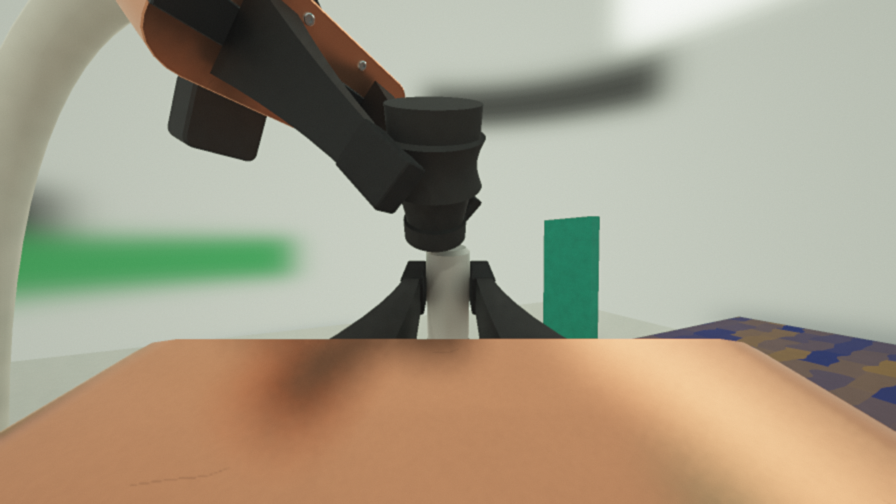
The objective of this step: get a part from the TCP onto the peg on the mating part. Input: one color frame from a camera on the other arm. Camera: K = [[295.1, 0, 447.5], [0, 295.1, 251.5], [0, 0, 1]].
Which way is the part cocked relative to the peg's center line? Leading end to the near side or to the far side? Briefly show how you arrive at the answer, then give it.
If it were straight, the part would be seen about 80° from end-on
It's seen about 57° from end-on
Its tail end leans 80 - 57 = 23° to the near side, so its leading end points to the far side
=> far side

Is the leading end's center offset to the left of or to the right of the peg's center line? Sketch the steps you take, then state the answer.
Leading end at [435, 234], peg at [447, 247]
Gap along the axis ≈ 7.4 mm
Pushed straight on, it lands at [435, 250]
Its miss has a component of 12.6 px left
Scale that way ≈ 2.11 px/mm
Offset = 12.6 / 2.11 = 6.0 mm
=> left

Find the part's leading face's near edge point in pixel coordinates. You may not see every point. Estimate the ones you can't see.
[434, 252]

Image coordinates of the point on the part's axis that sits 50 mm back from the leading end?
[433, 116]

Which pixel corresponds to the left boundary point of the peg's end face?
[429, 247]

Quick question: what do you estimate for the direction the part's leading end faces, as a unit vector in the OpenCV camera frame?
[-0.02, 0.81, 0.59]

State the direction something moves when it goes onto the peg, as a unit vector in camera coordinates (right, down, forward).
[0.00, 0.97, 0.23]

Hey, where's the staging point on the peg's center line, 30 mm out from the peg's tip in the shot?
[447, 183]

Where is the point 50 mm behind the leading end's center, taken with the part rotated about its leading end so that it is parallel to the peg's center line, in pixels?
[434, 116]
